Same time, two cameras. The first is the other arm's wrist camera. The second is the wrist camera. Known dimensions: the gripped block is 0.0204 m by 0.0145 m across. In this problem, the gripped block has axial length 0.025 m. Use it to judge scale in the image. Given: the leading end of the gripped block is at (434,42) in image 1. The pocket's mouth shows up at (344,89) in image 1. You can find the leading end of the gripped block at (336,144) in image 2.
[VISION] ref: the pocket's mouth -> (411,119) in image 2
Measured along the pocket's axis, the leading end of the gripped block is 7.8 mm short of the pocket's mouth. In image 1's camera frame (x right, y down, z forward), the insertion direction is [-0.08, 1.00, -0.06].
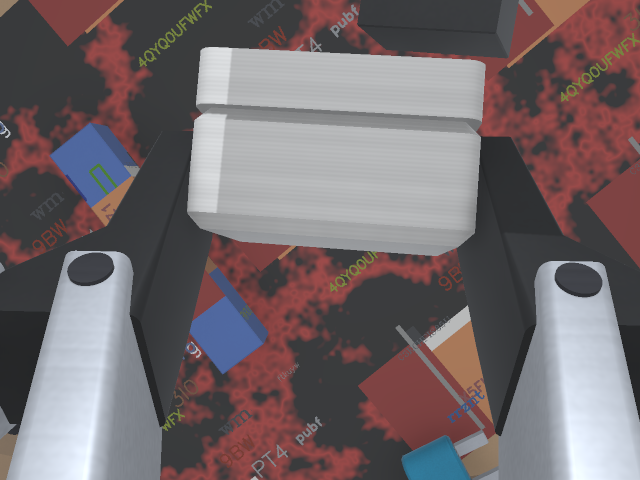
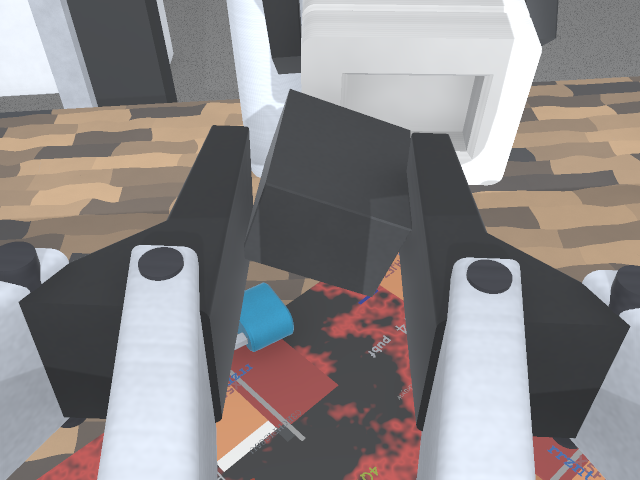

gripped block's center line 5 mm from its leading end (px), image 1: (440,9)
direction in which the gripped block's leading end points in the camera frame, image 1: [-0.16, 0.98, 0.08]
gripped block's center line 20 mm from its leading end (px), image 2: (325,222)
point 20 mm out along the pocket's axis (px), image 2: (422,202)
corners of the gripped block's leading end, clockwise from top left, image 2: (290,87), (410,129), (377,195), (265,158)
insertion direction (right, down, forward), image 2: [0.00, -0.77, 0.64]
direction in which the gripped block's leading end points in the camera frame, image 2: [0.09, -0.67, 0.74]
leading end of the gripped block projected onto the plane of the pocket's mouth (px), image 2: (335,114)
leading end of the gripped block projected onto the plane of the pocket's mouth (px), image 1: (431,92)

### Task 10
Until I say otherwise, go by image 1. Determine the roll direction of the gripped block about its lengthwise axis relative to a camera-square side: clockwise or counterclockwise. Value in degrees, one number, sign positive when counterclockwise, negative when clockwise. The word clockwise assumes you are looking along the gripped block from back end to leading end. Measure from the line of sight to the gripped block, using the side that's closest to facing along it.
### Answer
-15

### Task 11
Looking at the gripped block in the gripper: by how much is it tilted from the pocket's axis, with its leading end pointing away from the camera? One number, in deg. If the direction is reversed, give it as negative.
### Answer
8

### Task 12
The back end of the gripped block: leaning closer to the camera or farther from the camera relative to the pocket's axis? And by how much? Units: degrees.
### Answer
closer, 8 degrees

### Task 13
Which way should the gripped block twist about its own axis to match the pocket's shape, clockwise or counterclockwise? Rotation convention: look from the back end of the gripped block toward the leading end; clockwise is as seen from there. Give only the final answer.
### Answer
counterclockwise

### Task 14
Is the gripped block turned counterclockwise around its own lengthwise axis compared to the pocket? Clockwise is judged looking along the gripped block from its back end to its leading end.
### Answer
no

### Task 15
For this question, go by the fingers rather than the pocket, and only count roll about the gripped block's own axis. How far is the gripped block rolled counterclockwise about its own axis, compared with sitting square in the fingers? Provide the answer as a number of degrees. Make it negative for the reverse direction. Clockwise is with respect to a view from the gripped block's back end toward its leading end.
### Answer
-17

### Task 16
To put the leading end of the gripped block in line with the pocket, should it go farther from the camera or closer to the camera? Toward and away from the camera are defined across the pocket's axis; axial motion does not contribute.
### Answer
farther

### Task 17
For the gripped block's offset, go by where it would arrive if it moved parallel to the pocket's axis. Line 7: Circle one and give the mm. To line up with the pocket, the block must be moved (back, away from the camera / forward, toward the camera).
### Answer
Back, away from the camera, 1 mm

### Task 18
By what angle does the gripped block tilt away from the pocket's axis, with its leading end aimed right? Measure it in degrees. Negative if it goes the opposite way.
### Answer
-5

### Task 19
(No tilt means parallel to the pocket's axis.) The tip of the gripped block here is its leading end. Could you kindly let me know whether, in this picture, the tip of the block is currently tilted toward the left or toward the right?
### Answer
The tip is tilted toward the left.

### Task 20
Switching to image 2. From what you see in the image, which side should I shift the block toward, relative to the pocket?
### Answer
The right

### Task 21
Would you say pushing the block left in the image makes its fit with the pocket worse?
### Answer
Yes

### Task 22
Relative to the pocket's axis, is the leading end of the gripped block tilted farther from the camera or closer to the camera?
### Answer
farther

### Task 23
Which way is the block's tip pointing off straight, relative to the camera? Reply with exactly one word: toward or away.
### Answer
away
